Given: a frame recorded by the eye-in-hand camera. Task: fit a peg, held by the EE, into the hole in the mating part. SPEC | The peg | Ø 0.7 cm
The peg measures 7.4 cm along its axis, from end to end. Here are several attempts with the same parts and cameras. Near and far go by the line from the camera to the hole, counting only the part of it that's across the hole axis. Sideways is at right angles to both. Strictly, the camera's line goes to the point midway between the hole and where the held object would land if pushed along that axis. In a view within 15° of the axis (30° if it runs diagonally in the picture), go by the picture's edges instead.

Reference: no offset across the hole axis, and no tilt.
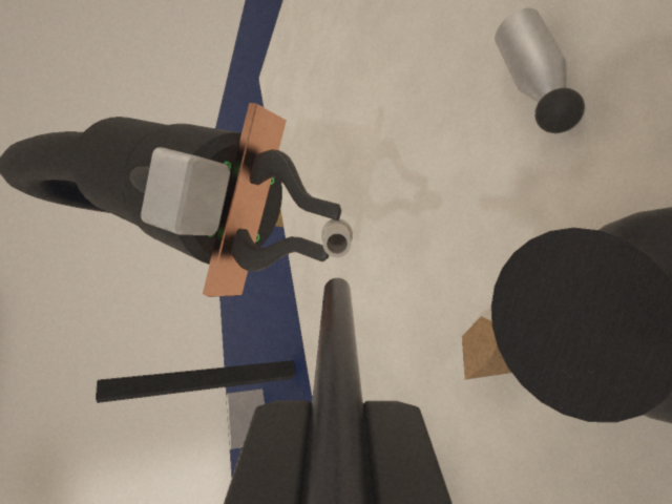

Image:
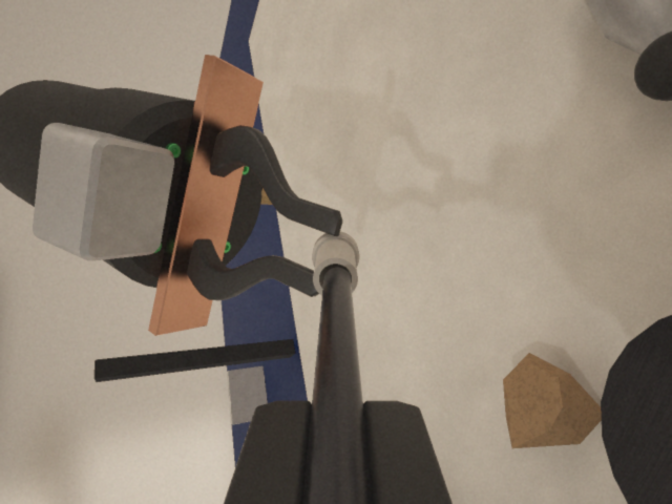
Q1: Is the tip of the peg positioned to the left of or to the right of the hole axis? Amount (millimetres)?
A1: Right, 0.4 mm
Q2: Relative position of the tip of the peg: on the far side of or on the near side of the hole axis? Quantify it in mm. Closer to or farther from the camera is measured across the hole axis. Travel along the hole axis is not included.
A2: Near side, 0.2 mm
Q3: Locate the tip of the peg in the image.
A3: (337, 280)
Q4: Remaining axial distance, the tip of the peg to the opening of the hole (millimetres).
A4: 1.0 mm

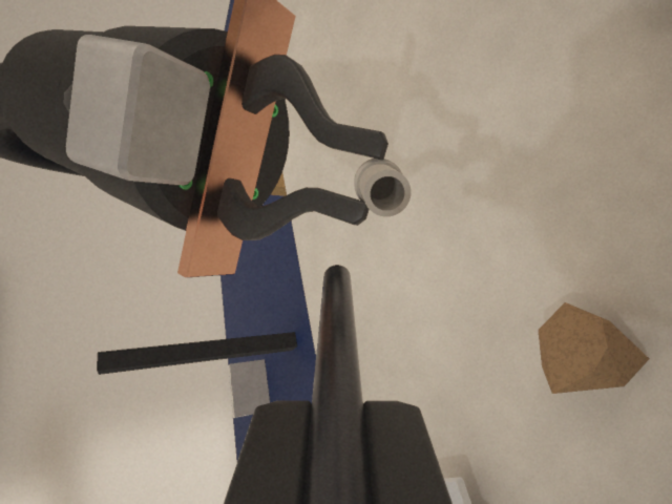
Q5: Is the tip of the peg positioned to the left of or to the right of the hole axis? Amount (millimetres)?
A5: Left, 17.3 mm
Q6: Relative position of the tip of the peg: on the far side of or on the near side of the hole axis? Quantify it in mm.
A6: Far side, 17.2 mm
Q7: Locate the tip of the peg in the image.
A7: (337, 277)
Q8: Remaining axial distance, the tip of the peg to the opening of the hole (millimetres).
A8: Unclear from nearly end-on: about 0 to 5 mm. A side view would help.

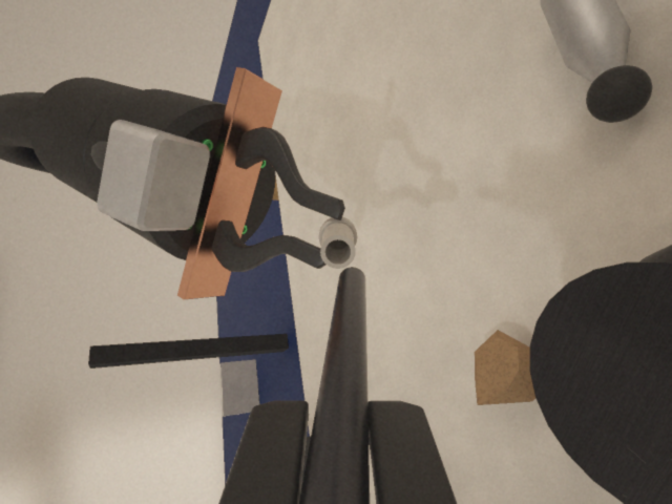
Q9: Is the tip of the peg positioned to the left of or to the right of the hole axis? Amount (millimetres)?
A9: Right, 3.7 mm
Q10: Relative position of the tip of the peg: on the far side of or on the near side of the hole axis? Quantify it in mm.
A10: Near side, 1.4 mm
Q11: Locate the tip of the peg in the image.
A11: (352, 279)
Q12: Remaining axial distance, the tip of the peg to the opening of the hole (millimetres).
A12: 29.7 mm

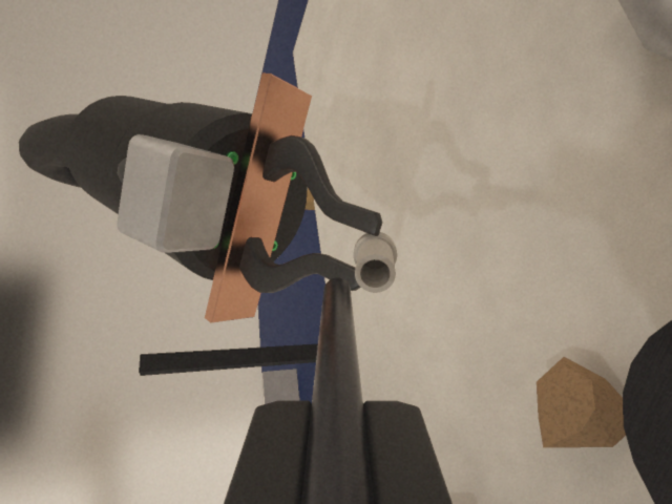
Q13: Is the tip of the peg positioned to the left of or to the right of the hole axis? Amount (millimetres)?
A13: Left, 9.6 mm
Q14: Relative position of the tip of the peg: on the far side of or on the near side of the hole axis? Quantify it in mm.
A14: Far side, 1.5 mm
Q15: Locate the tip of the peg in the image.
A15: (337, 290)
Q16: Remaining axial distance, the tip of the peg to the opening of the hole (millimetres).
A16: 12.8 mm

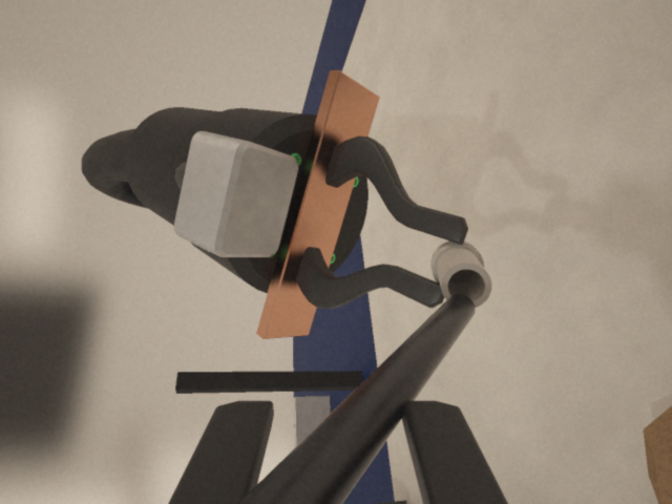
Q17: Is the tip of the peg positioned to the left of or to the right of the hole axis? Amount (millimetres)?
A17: Left, 3.2 mm
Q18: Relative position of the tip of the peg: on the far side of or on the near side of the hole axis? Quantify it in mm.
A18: Far side, 4.2 mm
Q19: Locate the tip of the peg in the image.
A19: (460, 307)
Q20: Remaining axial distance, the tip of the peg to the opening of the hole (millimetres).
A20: 1.3 mm

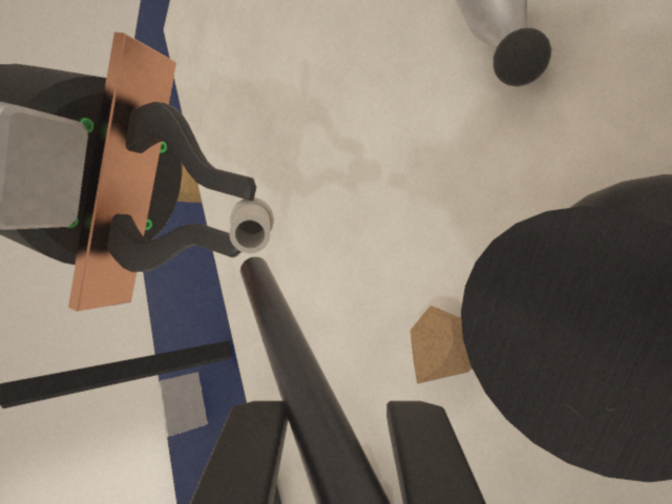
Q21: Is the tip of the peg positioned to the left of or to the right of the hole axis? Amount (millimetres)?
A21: Right, 2.2 mm
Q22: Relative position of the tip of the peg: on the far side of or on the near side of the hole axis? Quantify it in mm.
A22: Far side, 3.6 mm
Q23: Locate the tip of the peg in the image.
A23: (254, 269)
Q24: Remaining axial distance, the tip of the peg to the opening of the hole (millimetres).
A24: Unclear from nearly end-on: about 11 to 23 mm. A side view would help.

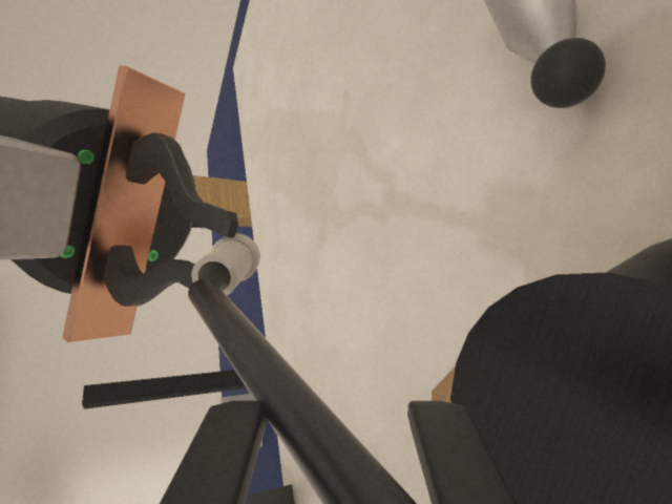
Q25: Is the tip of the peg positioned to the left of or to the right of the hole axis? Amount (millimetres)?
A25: Left, 0.3 mm
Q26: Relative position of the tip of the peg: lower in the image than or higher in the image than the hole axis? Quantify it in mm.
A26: Lower, 1.4 mm
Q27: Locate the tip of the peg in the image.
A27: (203, 292)
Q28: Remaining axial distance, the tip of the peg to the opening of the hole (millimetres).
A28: 8.0 mm
